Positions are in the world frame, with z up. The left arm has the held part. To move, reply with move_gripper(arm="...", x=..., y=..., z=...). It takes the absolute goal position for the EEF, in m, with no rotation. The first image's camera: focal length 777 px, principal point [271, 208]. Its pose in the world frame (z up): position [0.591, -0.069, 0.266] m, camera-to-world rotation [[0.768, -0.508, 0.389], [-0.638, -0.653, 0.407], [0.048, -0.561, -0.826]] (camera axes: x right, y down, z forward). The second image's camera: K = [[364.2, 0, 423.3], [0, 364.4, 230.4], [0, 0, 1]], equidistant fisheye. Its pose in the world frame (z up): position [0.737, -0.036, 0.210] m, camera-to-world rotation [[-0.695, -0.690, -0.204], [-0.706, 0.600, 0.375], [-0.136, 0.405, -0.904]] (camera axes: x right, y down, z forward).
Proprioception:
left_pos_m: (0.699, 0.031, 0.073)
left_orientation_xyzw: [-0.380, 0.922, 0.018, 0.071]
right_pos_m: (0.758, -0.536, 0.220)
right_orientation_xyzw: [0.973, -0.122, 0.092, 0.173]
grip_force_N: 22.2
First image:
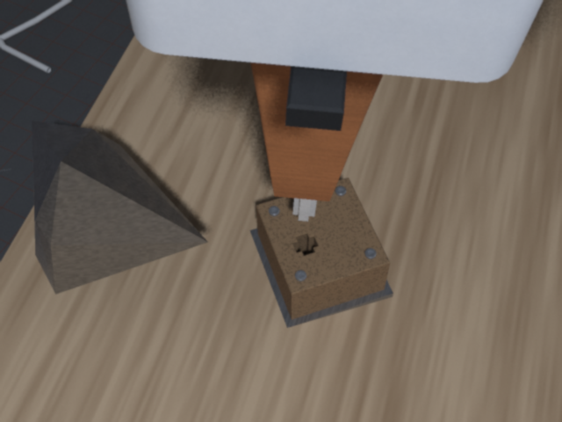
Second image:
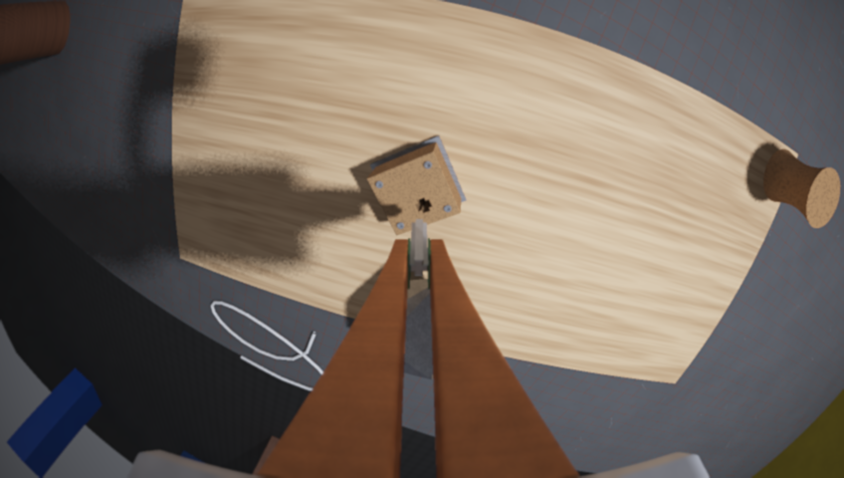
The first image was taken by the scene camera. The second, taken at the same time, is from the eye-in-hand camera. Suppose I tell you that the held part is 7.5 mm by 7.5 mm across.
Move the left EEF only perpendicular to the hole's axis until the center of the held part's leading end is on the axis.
move_gripper(arm="left", x=0.700, y=0.031, z=0.073)
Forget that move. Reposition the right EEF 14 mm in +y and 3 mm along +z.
move_gripper(arm="right", x=0.758, y=-0.522, z=0.223)
